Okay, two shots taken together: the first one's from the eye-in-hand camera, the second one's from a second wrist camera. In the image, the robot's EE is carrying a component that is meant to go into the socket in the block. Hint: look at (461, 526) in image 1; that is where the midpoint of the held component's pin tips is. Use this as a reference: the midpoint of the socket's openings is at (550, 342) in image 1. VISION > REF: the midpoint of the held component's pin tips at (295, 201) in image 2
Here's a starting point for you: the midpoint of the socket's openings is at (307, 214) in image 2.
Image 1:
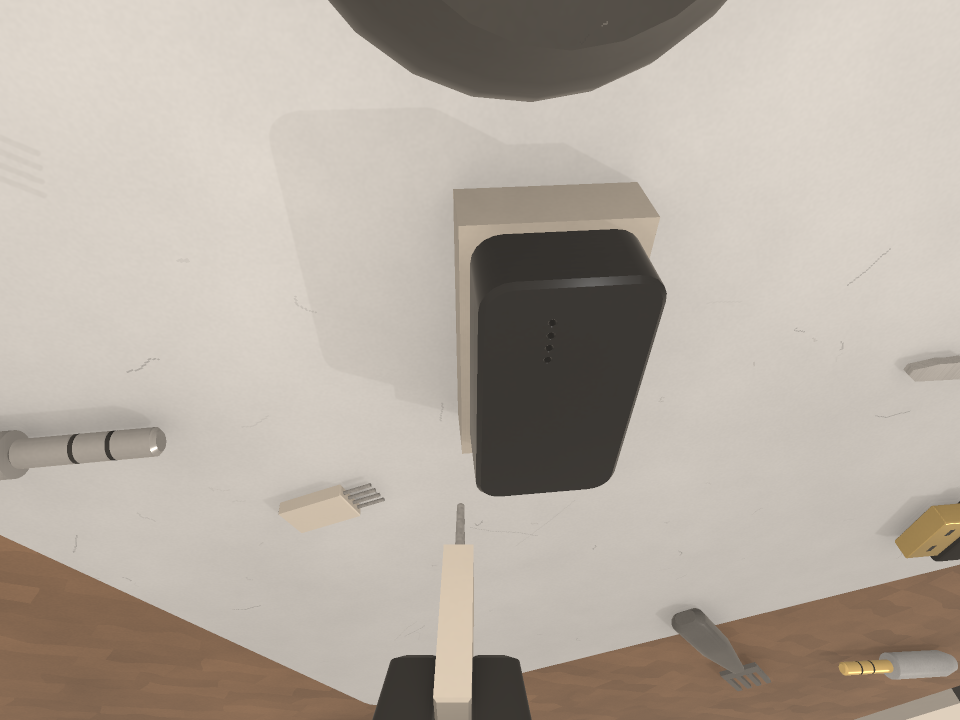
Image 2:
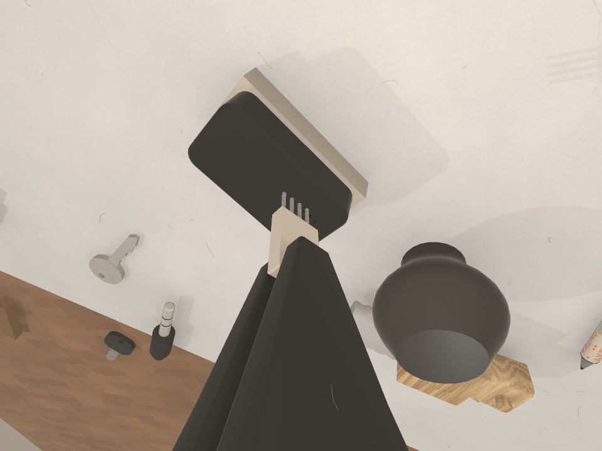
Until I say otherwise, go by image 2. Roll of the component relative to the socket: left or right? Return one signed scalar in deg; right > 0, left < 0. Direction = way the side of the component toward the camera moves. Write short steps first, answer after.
Across its tip, its midline runs from (282, 192) to (308, 210)
Matched to the socket, that would run from (282, 192) to (308, 210)
So it's rolled about 0°
=> 0

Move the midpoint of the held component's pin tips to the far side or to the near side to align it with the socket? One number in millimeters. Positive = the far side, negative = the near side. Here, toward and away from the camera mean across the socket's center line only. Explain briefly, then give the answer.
Image 2: tip at (295, 201), socket at (307, 214)
Image 1: tip at (461, 526), socket at (550, 342)
Let g be the gap along the axis, d the offset away from image 2's camera, and s the offset to the right in image 2
s ≈ -4.4 mm
In image 2 it looks -1.8 mm out along the axis: 0.6 g + 0.8 d + 0.02 s = -1.8
In image 1 it looks 20.7 mm out along the axis: 0.7 g - 0.08 d - 0.71 s = 20.7
Solving: g = 22.9 mm, d = -19.3 mm
=> 19.3

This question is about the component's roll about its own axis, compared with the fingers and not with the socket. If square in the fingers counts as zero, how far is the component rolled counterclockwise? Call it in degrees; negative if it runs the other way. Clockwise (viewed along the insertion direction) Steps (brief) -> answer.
Across its tip, its midline runs from (282, 192) to (308, 210)
Square in the fingers, that would run from (282, 192) to (308, 210)
So it's rolled about 0°
=> 0
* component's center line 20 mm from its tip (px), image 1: (455, 670)
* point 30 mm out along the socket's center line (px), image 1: (600, 516)
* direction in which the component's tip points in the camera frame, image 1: [0.00, -0.51, 0.86]
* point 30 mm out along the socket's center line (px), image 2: (282, 275)
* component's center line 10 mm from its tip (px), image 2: (295, 228)
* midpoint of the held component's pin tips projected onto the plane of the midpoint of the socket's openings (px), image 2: (314, 161)
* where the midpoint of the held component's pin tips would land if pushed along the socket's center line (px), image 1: (449, 401)

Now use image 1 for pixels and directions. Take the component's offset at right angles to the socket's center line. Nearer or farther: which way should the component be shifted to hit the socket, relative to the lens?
Nearer

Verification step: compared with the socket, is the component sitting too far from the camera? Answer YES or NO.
YES
